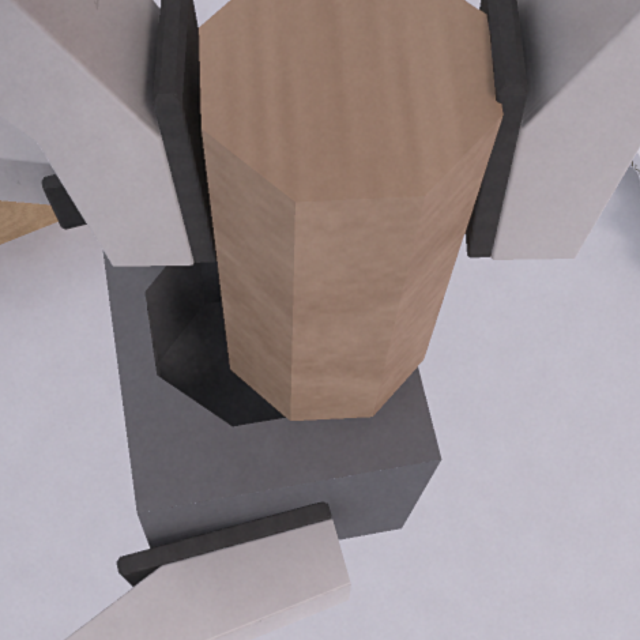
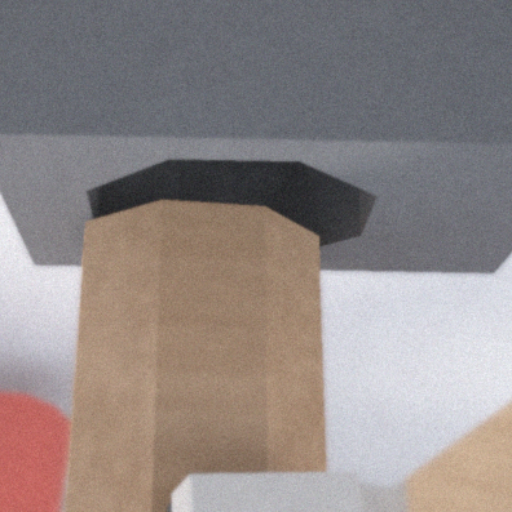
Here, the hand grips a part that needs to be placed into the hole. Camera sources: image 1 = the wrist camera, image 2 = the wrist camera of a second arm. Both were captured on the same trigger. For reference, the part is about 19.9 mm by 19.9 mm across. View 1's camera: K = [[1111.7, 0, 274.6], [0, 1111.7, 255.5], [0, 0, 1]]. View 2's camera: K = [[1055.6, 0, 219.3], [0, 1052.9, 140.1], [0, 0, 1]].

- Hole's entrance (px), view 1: (259, 315)
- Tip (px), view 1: (324, 327)
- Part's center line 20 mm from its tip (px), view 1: (332, 240)
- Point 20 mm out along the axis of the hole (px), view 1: (261, 227)
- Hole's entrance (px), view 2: (230, 214)
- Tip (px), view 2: (197, 245)
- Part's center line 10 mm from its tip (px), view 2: (195, 357)
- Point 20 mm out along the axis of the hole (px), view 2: (228, 464)
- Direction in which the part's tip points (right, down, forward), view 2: [0.01, -0.90, 0.44]
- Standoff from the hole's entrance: 1 mm
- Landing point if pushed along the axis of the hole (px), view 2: (197, 239)
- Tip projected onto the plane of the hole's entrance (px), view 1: (324, 329)

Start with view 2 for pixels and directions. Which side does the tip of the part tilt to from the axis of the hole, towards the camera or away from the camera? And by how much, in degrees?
1.7 degrees away

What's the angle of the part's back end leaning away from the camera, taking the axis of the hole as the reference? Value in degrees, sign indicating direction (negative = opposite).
-1.7

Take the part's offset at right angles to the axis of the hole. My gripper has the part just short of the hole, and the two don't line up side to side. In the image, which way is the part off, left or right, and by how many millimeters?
Left, 3 mm

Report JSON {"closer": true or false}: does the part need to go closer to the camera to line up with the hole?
{"closer": true}

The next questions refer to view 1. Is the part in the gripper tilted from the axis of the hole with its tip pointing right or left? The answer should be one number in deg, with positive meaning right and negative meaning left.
1.7
